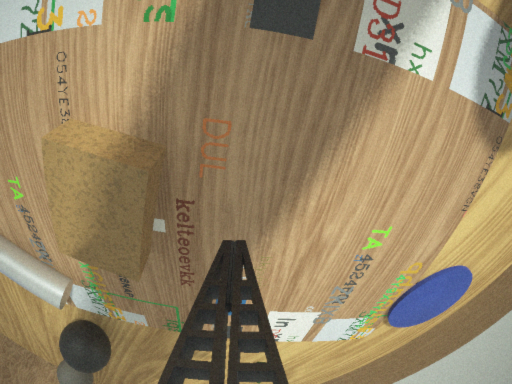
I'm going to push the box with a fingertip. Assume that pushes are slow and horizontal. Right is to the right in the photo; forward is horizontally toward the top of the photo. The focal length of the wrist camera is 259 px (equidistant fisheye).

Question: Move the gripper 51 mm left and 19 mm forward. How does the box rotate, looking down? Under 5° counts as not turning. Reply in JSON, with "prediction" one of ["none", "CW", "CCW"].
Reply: {"prediction": "none"}
